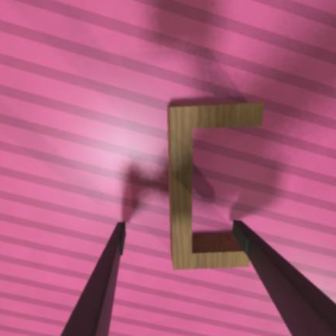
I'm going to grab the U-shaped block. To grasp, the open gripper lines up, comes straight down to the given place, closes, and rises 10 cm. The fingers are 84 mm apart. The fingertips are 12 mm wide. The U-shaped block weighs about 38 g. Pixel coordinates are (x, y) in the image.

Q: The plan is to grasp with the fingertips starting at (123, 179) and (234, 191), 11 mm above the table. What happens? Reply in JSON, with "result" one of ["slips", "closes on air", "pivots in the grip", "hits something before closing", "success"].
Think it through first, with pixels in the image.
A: Way in: clear.
The fingers overlap it by 9 mm from their tips.
Width at the pads: 16 mm
Once gripped, the pads press on it head-on.
Weight: about 38 g
Center of mass: (196, 189), 13 mm horizontally from the middle of where it's gripped
The pads can hold that.
Answer: {"result": "success"}
